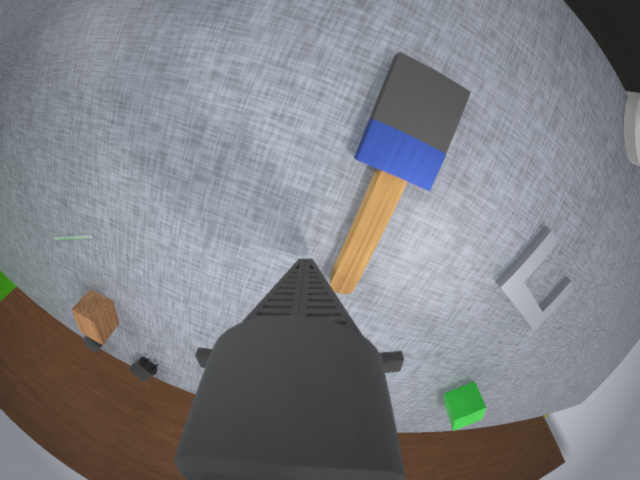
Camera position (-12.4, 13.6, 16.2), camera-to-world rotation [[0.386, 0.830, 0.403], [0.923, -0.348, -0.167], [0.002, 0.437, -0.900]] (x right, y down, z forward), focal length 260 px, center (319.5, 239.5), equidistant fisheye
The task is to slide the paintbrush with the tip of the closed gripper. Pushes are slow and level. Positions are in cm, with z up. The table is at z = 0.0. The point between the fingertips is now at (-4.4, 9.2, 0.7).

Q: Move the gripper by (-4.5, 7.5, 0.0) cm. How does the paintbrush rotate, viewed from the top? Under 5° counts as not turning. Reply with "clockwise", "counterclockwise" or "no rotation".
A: no rotation

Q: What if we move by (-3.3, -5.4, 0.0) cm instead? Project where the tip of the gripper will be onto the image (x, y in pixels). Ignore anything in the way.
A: (217, 248)

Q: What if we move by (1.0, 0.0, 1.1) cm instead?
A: (311, 281)
